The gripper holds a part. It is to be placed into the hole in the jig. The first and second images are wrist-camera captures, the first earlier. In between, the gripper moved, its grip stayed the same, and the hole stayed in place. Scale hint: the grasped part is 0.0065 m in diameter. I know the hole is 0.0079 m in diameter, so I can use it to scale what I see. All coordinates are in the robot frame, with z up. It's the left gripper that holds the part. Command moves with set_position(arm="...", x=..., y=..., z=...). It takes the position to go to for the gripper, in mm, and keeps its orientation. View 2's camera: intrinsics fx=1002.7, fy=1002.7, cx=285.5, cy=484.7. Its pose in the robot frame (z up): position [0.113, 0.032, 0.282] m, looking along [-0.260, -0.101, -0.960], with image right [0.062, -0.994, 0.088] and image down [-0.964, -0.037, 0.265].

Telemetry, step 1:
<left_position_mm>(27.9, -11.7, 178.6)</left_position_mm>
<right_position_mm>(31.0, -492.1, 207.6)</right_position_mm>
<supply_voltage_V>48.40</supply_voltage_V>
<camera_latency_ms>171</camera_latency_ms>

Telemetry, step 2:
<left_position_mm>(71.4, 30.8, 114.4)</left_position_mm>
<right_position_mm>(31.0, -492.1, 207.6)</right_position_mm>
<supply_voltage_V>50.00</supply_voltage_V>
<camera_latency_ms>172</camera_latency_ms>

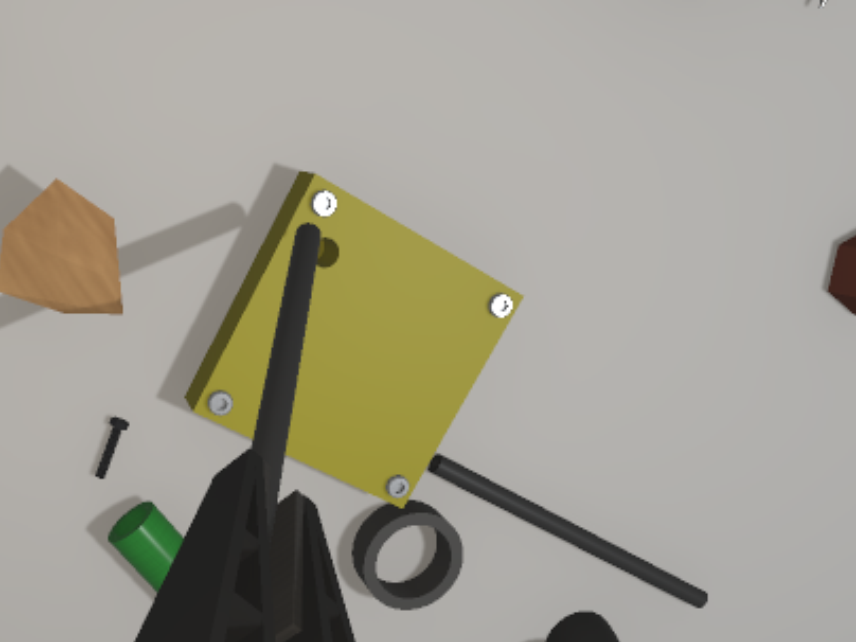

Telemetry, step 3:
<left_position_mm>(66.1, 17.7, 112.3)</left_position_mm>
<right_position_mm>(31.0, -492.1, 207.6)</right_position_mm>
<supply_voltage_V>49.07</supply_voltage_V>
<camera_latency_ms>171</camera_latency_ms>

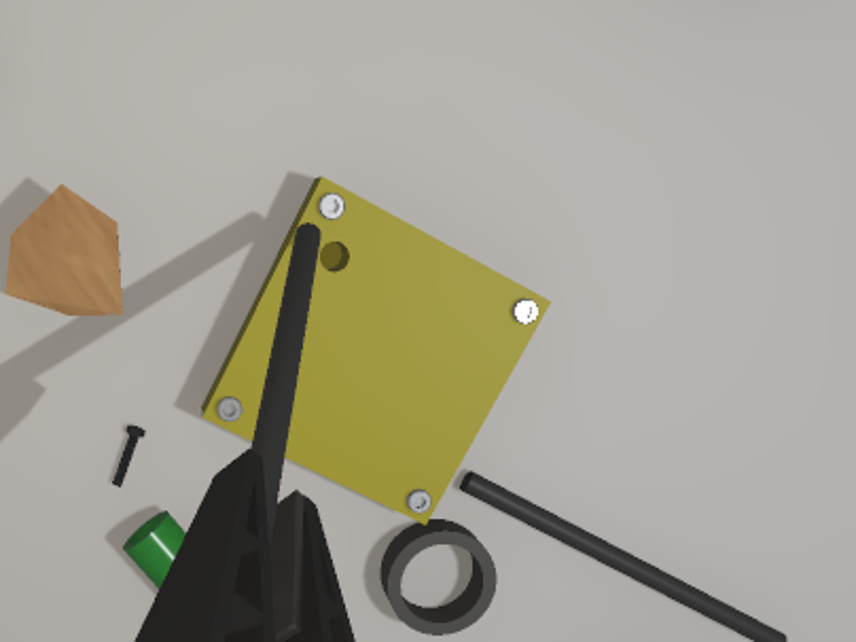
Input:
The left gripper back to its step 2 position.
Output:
set_position(arm="left", x=71.4, y=30.8, z=114.4)

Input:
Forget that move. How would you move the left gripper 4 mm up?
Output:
set_position(arm="left", x=66.1, y=17.7, z=116.3)

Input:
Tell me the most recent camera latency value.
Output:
171 ms
